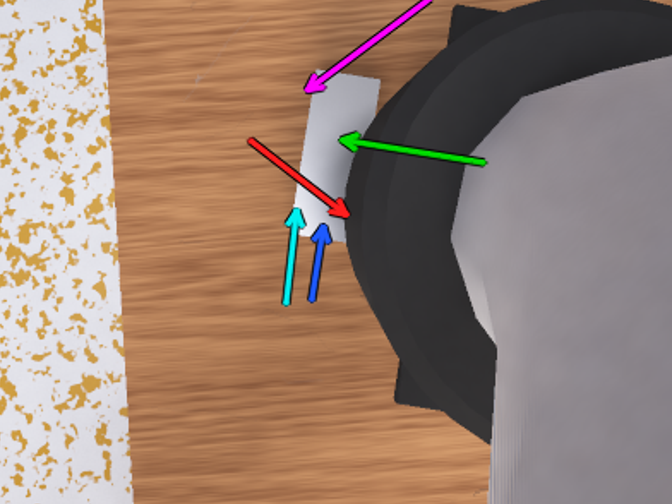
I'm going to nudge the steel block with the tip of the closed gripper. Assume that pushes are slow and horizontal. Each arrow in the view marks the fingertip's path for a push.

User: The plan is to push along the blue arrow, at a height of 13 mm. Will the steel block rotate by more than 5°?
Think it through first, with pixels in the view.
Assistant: The push goes from [311, 299] to [323, 226].
In the view, it goes mostly up.
The center of mass is at [333, 157].
The push's line passes through the center of mass.
Pushing up, through the center of mass, slides it with almost no turn.
Answer: No
